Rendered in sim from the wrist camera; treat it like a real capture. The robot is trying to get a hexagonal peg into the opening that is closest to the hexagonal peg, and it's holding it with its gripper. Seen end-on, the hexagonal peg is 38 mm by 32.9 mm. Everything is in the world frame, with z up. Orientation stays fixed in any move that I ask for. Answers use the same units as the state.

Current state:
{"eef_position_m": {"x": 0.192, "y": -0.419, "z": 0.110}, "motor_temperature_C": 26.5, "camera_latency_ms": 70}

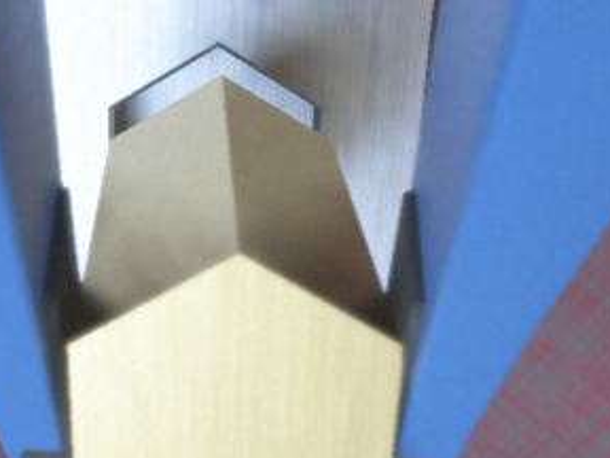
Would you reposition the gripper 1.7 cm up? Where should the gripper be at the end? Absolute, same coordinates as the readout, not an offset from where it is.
{"x": 0.192, "y": -0.419, "z": 0.127}
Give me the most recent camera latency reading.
70 ms
